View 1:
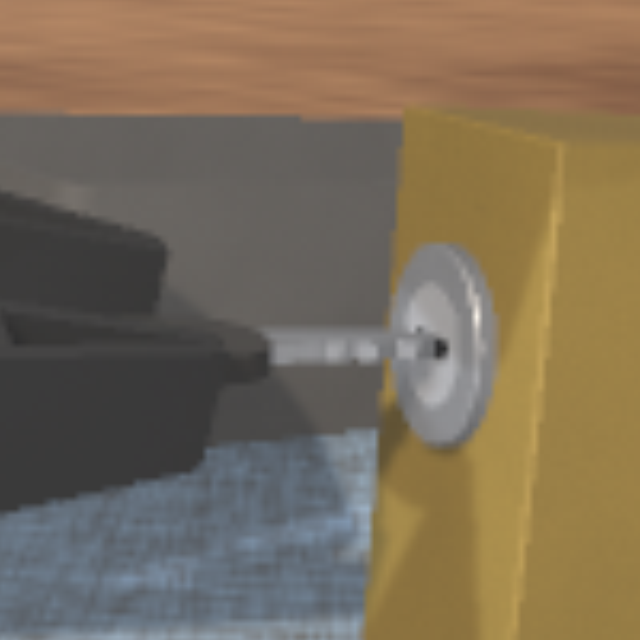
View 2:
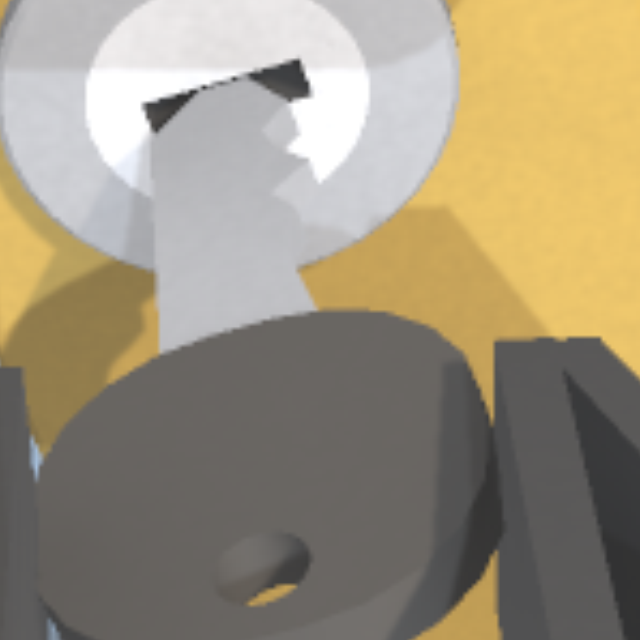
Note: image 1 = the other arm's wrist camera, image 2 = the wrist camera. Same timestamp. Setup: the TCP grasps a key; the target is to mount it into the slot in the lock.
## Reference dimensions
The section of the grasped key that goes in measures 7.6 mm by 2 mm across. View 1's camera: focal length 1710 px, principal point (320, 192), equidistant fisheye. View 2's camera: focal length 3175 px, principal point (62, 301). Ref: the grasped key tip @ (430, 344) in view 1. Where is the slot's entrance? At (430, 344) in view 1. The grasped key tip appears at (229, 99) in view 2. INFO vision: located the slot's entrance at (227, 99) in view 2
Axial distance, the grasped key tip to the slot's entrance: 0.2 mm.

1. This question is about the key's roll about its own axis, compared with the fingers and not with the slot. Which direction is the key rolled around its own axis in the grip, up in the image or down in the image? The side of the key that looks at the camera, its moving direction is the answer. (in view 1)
Up
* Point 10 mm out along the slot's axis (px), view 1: (347, 346)
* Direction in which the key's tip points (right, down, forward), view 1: [0.92, 0.02, 0.38]
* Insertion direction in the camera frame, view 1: [0.92, 0.02, 0.38]
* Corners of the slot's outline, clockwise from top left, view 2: (141, 103), (299, 57), (313, 95), (155, 140)
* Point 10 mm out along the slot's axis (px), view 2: (237, 221)
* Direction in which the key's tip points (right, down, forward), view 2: [-0.01, -0.61, 0.79]
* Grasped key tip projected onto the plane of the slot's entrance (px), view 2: (229, 97)
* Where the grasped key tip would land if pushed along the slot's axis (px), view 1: (431, 344)
